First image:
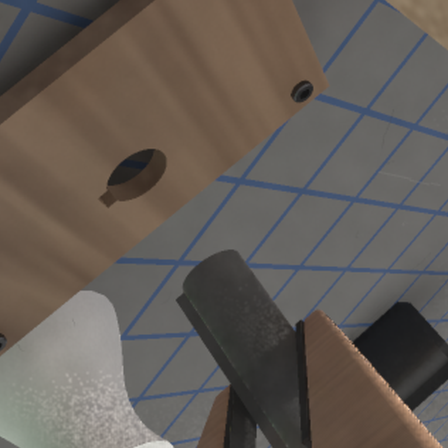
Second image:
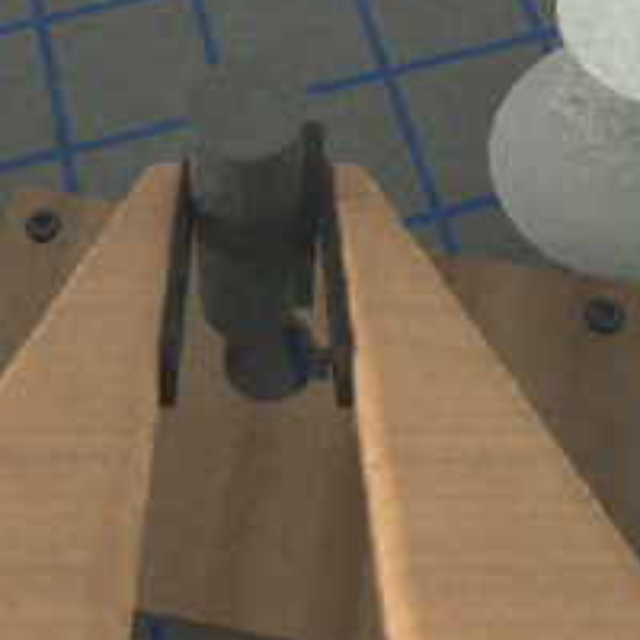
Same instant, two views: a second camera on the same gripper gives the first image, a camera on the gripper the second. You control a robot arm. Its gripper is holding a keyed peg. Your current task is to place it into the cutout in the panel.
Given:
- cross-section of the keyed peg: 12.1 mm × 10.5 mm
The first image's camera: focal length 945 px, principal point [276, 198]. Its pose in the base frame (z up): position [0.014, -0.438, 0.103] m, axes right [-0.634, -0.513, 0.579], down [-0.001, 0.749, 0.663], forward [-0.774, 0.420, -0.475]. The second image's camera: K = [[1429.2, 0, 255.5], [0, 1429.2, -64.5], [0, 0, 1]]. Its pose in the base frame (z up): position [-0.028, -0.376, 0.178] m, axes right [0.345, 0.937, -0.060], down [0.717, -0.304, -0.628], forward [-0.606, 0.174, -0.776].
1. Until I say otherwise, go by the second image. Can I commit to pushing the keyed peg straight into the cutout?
Not yet. Swing the keyed peg's tail end 4 degrees left, pivoting on its leading end. Roll it 12 degrees clockwise, as seen from its tail end. Move the keyed peg 1.5 mm right and 4.2 mm away from the camera. Then guide it straight in.
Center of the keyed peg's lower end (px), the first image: [211, 272]
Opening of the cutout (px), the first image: [137, 175]
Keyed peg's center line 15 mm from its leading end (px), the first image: [263, 347]
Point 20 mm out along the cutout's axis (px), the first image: [199, 255]
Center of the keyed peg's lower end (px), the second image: [247, 297]
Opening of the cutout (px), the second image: [269, 354]
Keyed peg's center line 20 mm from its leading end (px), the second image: [247, 203]
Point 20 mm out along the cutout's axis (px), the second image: [260, 283]
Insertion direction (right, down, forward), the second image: [0.06, 0.63, 0.78]
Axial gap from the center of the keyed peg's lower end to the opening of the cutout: 26.1 mm
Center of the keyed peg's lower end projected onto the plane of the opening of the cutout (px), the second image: [261, 390]
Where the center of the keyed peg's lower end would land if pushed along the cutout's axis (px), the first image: [126, 163]
